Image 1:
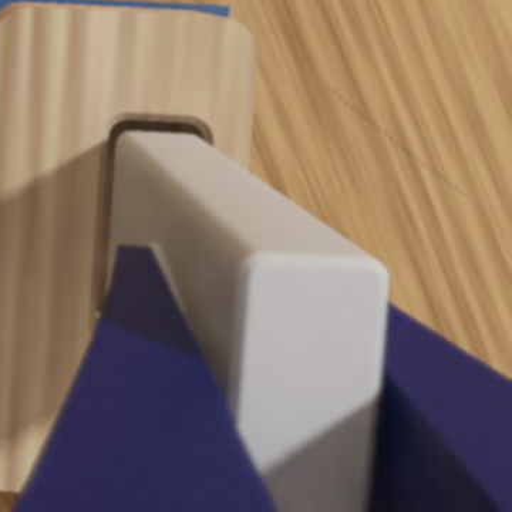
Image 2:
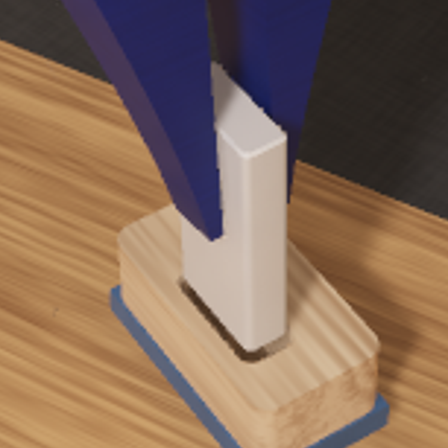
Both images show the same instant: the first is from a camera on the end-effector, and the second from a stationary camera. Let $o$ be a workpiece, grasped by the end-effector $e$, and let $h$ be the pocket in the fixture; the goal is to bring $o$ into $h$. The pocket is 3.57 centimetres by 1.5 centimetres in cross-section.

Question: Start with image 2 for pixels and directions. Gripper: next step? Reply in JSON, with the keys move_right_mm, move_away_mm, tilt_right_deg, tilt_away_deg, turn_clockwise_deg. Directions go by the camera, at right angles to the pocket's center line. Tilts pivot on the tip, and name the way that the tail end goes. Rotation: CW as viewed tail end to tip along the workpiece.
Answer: {"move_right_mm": 0.3, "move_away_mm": -0.5, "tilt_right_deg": 0, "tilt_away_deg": 0, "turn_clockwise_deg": 0}
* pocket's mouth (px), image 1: (150, 234)
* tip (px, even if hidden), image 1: (151, 240)
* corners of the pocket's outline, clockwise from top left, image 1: (110, 119), (207, 124), (190, 347), (95, 342)
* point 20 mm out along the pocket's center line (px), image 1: (174, 267)
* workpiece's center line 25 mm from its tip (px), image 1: (184, 283)
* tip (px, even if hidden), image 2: (234, 304)
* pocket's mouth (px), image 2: (235, 309)
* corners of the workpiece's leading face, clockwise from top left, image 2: (184, 276), (220, 258), (285, 333), (249, 352)
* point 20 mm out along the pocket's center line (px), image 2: (234, 261)
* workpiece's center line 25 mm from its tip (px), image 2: (232, 244)
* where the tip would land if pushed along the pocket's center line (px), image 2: (234, 307)
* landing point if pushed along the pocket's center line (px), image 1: (150, 238)
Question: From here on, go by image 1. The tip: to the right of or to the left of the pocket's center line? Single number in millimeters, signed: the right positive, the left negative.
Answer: -0.1
